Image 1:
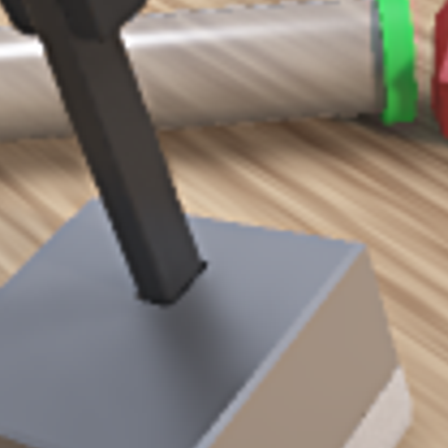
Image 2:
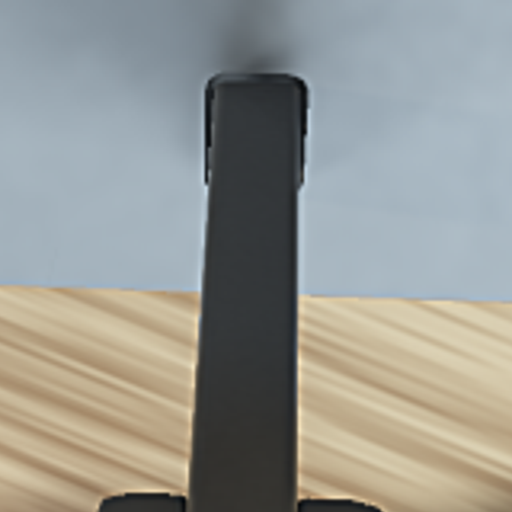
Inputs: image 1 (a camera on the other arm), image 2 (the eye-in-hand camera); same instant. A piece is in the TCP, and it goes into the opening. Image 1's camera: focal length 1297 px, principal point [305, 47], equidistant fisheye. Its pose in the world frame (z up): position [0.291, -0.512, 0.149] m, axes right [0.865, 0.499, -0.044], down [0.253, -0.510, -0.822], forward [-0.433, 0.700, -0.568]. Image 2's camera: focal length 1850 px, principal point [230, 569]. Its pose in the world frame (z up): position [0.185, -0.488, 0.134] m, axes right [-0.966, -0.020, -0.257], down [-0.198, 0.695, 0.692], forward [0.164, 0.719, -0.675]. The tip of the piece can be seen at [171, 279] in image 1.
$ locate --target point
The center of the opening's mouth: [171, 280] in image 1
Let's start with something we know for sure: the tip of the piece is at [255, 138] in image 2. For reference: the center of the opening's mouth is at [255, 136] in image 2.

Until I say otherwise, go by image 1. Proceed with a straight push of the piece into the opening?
Yes. It's lined up and straight, so guide it straight in.
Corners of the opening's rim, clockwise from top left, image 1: [172, 253], [212, 261], [171, 308], [130, 298]
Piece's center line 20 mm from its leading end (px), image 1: [124, 155]
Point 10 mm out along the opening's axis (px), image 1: [148, 220]
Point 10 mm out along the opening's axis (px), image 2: [252, 222]
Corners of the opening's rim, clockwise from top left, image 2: [205, 71], [309, 74], [302, 197], [203, 194]
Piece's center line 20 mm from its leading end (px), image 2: [248, 320]
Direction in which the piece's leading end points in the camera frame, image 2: [0.03, -0.72, 0.70]
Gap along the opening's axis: 0.2 mm
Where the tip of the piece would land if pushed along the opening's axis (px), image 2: [255, 136]
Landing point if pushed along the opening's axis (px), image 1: [171, 280]
